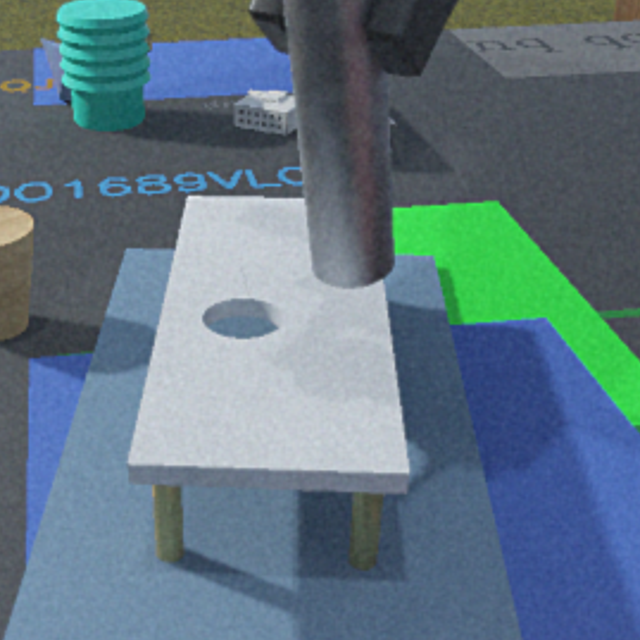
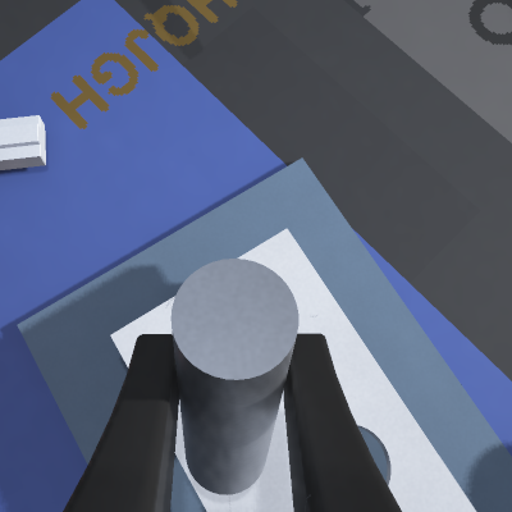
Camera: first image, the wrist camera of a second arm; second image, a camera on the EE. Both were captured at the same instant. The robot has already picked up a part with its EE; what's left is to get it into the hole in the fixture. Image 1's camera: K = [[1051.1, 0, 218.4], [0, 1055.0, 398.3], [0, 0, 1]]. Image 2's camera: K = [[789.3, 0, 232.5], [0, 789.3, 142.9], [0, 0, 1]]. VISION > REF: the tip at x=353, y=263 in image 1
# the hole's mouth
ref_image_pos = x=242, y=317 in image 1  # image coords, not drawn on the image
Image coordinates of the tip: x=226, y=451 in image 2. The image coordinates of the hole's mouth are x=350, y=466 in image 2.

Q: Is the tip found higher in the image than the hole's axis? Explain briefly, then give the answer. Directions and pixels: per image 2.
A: Tip at x=226, y=451, hole at x=350, y=466
Gap along the axis ≈ 20.1 mm
Pushed straight in, it lands at x=226, y=453
Its miss has a component of 13.0 px toward the top of the picture
Scale that way ≈ 5.37 px/mm
Offset = 13.0 / 5.37 = 2.4 mm
Answer: yes
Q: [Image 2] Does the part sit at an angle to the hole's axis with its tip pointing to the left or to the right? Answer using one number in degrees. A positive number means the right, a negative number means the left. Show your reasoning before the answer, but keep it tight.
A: Tip at x=226, y=451
50 mm back along its center line: x=232, y=353
If it were straight, that would be at x=223, y=440
The difference has a component of 9.0 px to the right
At about 8.17 px/mm, that's 9.0 / 8.17 = 1.1 mm
Its rear end leans asin(1.1 / 50) = 1° that way, so its tip points to the left
Answer: -1
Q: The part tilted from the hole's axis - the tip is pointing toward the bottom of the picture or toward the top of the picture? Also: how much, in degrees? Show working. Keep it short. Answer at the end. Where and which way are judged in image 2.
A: Tip at x=226, y=451
50 mm back along its center line: x=232, y=353
If it were straight, that would be at x=223, y=440
The difference has a component of 88.2 px toward the top of the picture
At about 8.54 px/mm, that's 88.2 / 8.54 = 10.3 mm
Its rear end leans asin(10.3 / 50) = 12° that way, so its tip points toward the bottom of the picture
Answer: 12° down
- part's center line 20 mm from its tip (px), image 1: x=345, y=162
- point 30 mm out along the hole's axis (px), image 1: x=243, y=173
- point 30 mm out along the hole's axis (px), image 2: x=375, y=465
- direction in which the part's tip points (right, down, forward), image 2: [-0.02, 0.57, 0.82]
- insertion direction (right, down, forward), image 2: [0.00, 0.39, 0.92]
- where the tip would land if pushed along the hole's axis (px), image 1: x=346, y=361
